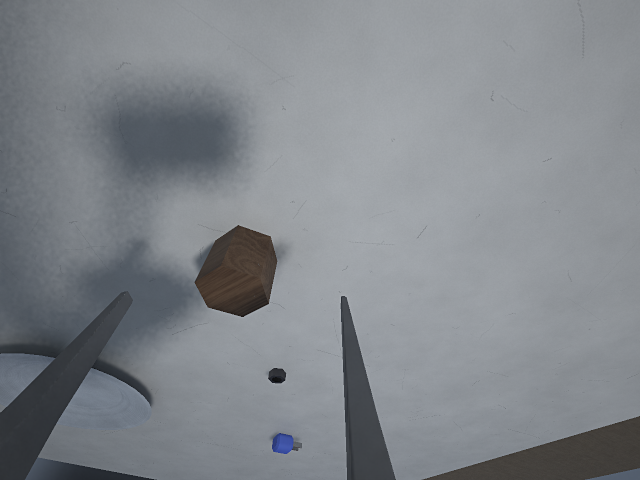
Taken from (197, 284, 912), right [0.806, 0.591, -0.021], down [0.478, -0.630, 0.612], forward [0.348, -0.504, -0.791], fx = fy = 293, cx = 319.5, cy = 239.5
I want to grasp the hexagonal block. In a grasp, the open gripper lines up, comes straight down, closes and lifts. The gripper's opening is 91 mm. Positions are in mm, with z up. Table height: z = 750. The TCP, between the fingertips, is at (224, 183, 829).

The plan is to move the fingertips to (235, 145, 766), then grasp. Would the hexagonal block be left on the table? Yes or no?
No

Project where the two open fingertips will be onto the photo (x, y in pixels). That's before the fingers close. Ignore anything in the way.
(181, 261) and (315, 264)

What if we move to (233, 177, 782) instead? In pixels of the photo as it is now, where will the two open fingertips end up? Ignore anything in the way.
(187, 245) and (344, 248)

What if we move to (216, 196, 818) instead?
(134, 252) and (346, 256)

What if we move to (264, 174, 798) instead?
(226, 291) and (383, 295)

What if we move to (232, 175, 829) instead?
(144, 312) and (344, 317)

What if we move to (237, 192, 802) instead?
(191, 256) and (371, 259)

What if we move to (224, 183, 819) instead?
(142, 278) and (340, 282)

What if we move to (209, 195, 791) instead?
(146, 212) and (330, 215)

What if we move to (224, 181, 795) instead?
(163, 249) and (336, 252)
